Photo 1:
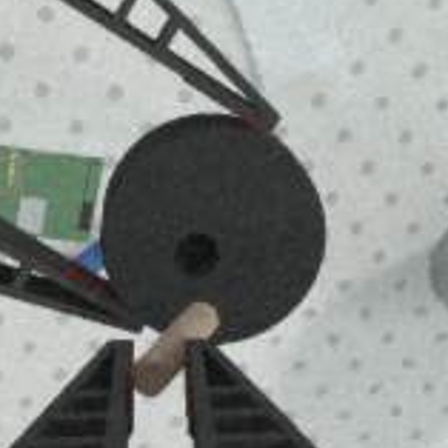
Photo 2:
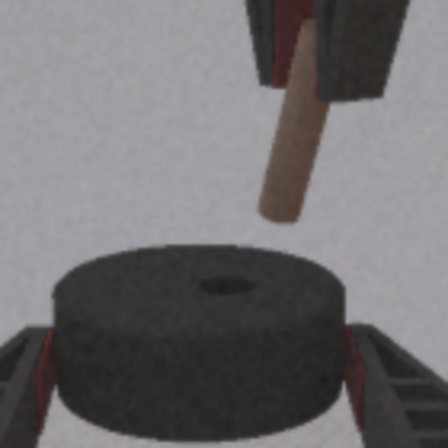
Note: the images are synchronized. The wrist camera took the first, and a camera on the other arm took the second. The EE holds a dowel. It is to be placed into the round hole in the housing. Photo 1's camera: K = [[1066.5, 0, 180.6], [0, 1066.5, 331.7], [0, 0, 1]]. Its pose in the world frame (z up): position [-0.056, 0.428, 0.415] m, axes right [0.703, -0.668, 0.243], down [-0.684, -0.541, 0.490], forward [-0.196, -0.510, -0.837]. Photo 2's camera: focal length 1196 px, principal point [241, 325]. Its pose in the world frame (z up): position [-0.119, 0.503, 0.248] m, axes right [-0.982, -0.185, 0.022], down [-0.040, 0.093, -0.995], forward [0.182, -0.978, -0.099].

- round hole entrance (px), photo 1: [197, 255]
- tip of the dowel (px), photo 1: [201, 318]
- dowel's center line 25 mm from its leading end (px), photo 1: [157, 367]
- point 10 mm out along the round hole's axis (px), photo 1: [200, 271]
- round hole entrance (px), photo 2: [226, 285]
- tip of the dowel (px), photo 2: [278, 212]
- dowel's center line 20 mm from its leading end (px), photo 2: [308, 94]
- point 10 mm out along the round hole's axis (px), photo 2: [226, 221]
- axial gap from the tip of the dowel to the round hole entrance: 9.9 mm
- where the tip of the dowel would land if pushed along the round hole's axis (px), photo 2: [277, 274]
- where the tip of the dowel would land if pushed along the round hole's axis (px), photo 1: [198, 301]
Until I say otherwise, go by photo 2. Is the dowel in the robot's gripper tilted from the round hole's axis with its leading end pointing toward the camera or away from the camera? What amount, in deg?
away, 17 degrees
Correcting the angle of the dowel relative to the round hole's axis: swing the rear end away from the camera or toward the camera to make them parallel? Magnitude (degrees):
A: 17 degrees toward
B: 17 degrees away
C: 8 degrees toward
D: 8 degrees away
B
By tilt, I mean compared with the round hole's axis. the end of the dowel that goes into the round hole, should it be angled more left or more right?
right
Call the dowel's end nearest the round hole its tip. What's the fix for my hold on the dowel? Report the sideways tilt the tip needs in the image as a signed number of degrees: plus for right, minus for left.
11°
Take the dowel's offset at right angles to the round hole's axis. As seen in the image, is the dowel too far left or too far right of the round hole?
Too far right
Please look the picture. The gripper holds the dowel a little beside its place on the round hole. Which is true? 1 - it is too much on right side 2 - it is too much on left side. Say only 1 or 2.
1
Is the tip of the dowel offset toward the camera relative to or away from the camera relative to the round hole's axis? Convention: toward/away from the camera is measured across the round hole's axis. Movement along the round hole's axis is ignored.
away
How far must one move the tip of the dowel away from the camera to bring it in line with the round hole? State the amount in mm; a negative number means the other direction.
-5.6
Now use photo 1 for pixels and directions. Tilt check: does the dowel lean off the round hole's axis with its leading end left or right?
right
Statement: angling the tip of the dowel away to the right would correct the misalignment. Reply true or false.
false
